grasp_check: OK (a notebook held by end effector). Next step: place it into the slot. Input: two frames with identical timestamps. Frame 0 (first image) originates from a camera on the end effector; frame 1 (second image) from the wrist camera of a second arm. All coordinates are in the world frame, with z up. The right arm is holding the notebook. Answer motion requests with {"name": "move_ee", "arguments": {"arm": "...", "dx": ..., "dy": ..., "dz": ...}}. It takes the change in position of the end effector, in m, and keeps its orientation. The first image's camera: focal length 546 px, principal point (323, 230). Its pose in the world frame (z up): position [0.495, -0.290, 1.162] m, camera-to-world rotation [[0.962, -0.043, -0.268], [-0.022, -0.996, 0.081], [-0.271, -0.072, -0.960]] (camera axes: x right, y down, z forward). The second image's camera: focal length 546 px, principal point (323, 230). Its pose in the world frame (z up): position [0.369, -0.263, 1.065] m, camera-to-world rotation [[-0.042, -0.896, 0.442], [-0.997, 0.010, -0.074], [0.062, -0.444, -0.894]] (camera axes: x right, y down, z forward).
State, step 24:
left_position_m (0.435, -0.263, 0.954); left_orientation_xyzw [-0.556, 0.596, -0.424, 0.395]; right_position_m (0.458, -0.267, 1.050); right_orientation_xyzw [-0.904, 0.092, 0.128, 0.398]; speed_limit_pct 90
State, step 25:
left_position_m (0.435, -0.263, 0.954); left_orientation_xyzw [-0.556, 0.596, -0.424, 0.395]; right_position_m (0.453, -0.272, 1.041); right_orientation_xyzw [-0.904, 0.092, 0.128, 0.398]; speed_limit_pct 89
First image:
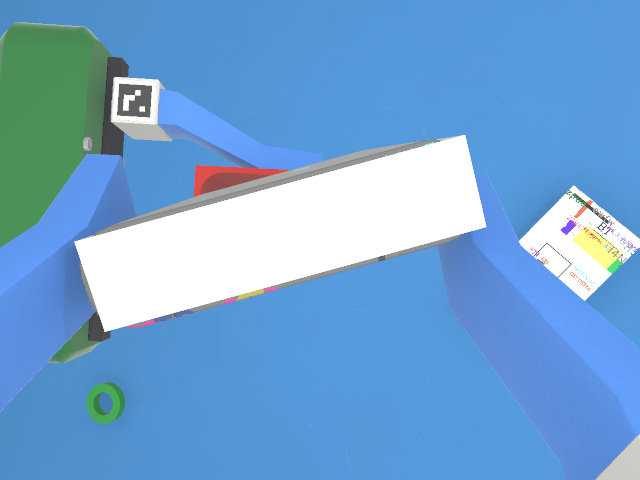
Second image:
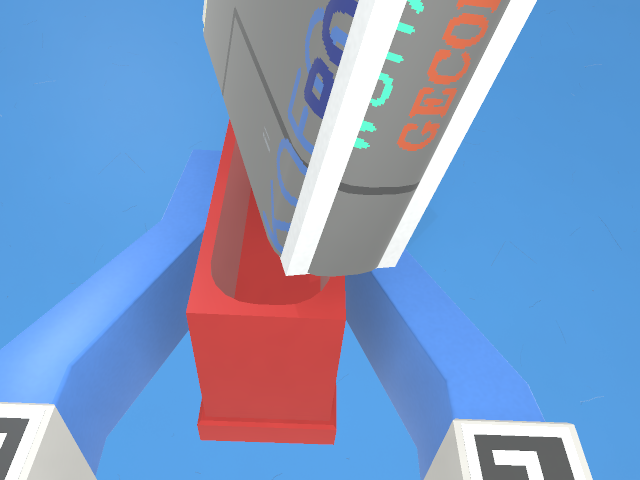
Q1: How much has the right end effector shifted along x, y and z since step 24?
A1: (-0.005, -0.005, -0.009)

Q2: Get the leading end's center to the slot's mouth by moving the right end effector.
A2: {"name": "move_ee", "arguments": {"arm": "right", "dx": 0.000, "dy": 0.000, "dz": -0.012}}

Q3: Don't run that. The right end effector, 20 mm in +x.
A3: {"name": "move_ee", "arguments": {"arm": "right", "dx": 0.020, "dy": 0.000, "dz": 0.000}}
